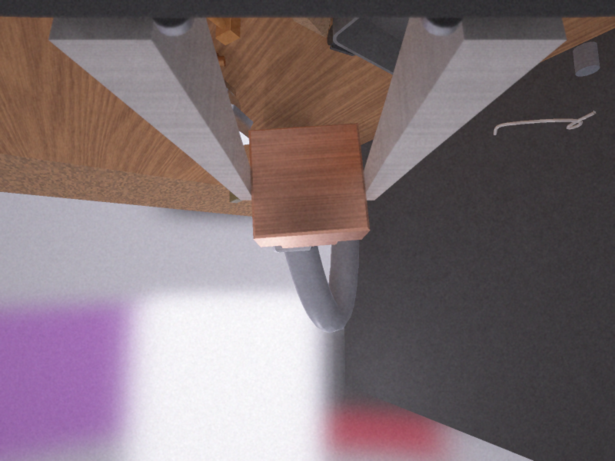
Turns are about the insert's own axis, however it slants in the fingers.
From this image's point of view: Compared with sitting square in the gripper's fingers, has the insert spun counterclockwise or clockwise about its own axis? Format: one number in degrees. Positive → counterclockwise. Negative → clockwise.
4
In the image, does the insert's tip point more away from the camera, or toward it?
Away
